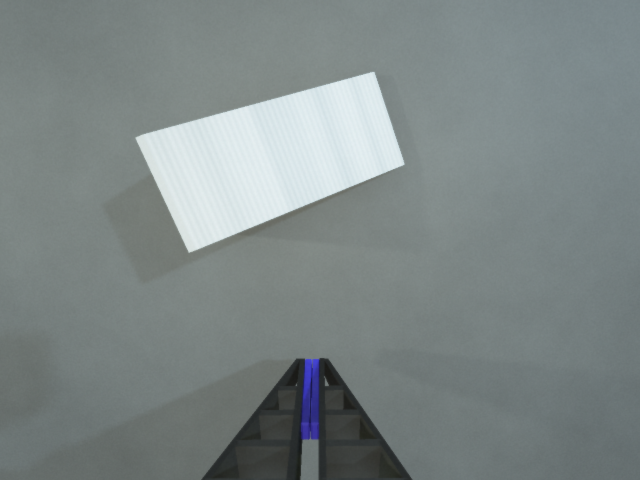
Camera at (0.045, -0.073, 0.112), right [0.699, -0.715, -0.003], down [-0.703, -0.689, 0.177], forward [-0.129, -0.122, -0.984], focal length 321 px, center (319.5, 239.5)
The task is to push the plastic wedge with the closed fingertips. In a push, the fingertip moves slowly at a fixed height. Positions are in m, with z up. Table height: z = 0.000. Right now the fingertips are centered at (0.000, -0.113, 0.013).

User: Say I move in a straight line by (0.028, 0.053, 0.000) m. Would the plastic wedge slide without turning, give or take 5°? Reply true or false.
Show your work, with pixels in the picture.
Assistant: The push goes from (312, 365) to (251, 192).
In the picture, it goes mostly up.
The center of mass is at (265, 165).
The push's line passes left of the center of mass.
Pushing up, left of the center of mass, turns it clockwise.
Answer: false
